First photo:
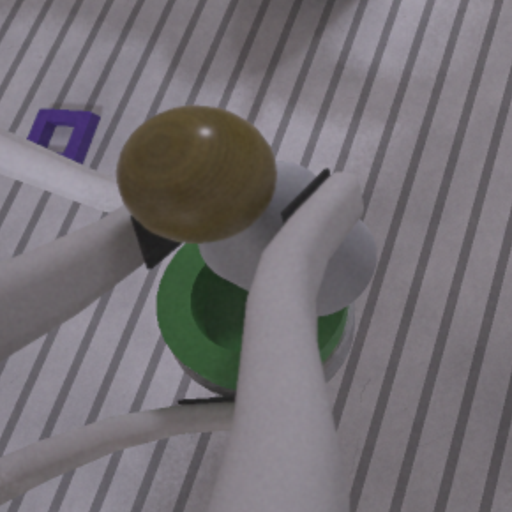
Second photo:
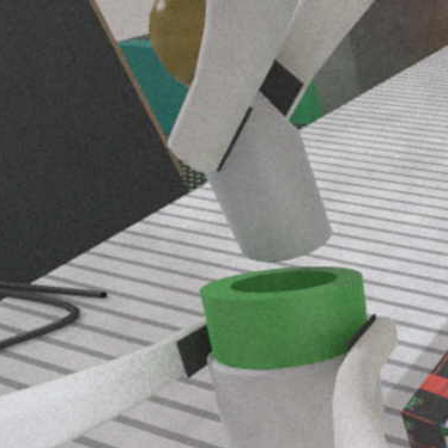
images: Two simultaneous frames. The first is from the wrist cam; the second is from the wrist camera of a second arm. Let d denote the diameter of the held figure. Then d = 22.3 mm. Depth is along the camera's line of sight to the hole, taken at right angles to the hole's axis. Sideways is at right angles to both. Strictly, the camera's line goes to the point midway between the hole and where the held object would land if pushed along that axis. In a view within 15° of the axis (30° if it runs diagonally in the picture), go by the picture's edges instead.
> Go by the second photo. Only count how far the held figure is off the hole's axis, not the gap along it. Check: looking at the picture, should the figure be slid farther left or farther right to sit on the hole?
Farther left
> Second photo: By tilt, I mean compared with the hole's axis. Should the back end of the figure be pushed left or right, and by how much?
Right, 11°
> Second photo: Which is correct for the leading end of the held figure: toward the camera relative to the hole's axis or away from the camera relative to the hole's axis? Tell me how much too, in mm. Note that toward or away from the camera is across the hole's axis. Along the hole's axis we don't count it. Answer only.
away, 13 mm
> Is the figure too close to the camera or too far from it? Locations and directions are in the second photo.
Too far
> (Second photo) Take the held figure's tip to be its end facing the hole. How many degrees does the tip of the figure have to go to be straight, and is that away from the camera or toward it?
16°, toward the camera
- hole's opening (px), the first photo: (256, 294)
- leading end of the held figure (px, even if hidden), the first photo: (322, 262)
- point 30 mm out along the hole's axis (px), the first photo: (234, 253)
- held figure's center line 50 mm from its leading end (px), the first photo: (180, 160)
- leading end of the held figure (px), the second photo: (288, 241)
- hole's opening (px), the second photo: (286, 280)
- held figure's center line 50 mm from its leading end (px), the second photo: (199, 15)
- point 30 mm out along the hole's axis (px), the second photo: (264, 148)
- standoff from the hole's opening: 8 mm
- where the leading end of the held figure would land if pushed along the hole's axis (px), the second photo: (293, 269)
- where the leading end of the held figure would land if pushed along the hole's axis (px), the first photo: (324, 272)
